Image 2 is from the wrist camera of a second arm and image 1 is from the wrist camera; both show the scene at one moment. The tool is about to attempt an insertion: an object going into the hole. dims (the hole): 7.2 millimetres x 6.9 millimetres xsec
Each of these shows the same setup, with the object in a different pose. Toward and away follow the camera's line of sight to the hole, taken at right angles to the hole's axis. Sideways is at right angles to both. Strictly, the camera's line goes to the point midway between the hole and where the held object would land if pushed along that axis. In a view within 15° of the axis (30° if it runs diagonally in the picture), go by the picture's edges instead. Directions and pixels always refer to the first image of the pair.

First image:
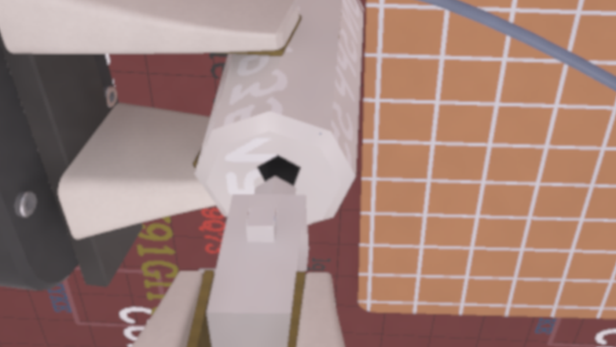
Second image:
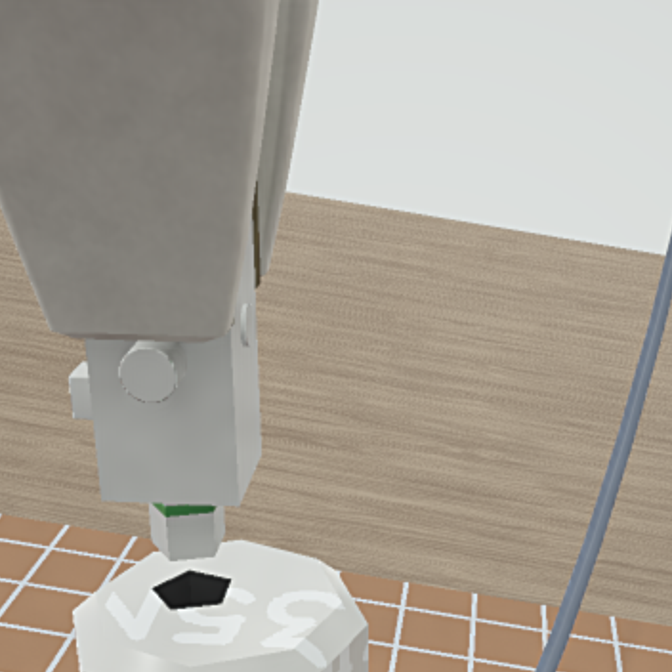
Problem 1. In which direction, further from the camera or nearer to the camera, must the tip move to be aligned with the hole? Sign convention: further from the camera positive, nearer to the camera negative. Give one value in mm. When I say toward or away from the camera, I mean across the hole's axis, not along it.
0.0
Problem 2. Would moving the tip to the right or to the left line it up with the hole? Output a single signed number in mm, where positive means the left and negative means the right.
0.0
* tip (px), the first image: [276, 191]
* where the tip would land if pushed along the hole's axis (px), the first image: [279, 172]
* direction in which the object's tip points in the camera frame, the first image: [0.00, -0.56, 0.83]

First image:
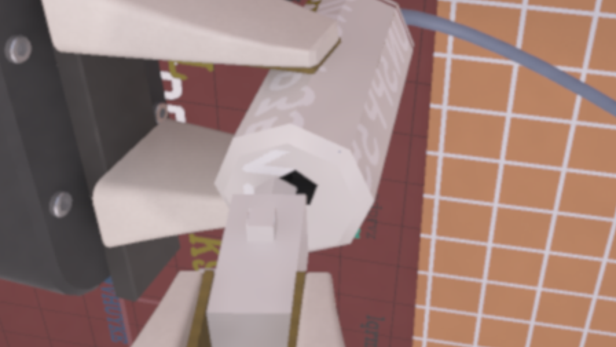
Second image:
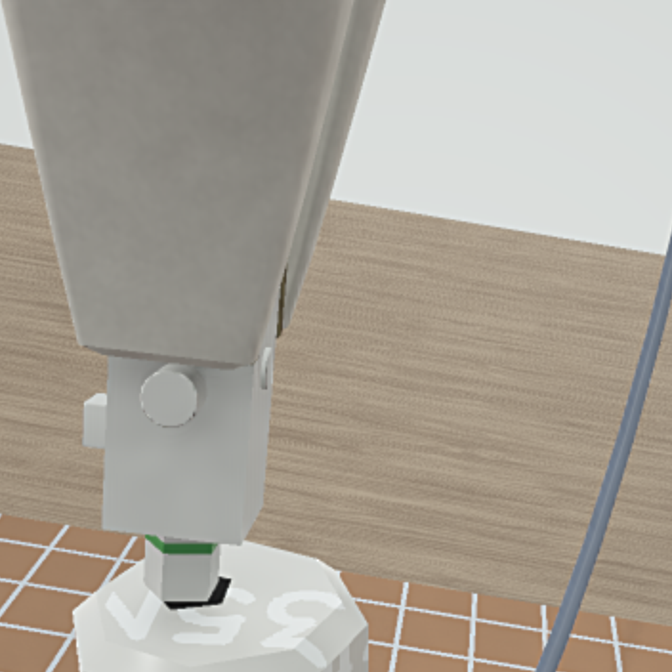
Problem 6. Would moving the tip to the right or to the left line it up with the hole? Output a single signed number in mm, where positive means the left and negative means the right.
-2.7
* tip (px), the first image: [276, 191]
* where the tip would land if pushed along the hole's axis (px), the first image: [278, 185]
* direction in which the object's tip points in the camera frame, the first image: [0.00, -0.56, 0.83]
